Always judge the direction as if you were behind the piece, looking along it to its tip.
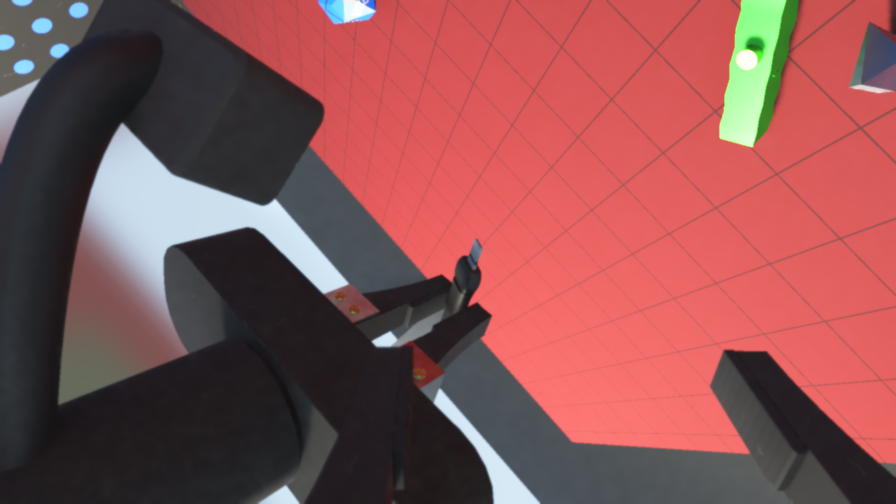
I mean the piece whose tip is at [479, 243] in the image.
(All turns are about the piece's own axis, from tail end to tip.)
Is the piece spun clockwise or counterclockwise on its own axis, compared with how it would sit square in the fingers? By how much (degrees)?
29° counterclockwise
